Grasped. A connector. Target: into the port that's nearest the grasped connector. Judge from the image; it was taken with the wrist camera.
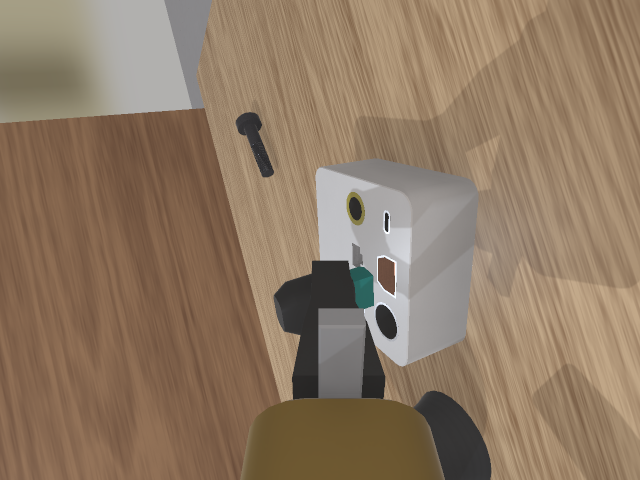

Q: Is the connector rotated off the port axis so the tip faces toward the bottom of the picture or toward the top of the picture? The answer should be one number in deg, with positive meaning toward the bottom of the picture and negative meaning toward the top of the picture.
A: -1
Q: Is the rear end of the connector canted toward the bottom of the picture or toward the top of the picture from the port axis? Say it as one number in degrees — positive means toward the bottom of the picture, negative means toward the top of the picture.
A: 1
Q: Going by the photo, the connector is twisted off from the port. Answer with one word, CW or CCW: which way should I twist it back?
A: CCW
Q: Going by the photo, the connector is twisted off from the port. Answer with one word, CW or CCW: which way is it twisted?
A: CW
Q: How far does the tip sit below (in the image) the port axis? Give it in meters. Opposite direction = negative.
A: 0.001
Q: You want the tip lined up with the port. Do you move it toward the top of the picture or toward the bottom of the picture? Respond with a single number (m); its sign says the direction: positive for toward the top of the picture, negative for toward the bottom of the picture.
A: 0.001
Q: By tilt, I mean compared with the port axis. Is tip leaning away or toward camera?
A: toward
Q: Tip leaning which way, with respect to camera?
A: Toward the camera.
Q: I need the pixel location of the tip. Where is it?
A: [366, 283]
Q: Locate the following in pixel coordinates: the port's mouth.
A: [386, 274]
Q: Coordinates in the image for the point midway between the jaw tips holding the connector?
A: [329, 293]
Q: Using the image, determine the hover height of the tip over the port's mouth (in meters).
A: 0.010
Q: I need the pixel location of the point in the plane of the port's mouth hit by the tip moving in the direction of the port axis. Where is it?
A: [386, 277]
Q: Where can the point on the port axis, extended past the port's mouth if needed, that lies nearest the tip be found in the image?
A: [366, 280]
